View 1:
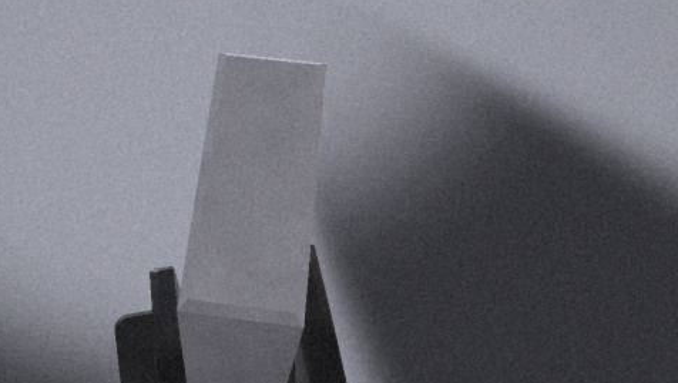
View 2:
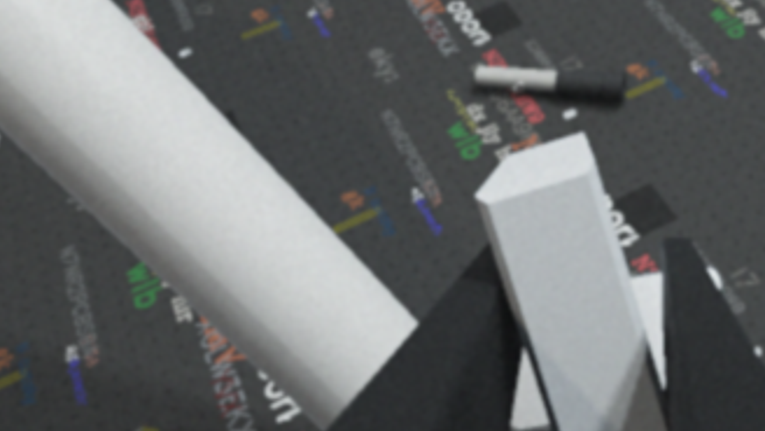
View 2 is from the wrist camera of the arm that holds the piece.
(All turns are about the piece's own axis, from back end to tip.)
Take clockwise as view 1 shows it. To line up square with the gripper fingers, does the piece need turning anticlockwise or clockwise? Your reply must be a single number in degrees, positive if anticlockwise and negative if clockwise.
15

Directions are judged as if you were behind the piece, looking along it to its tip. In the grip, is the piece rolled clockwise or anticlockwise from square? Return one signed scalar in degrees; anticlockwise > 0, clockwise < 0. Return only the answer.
15
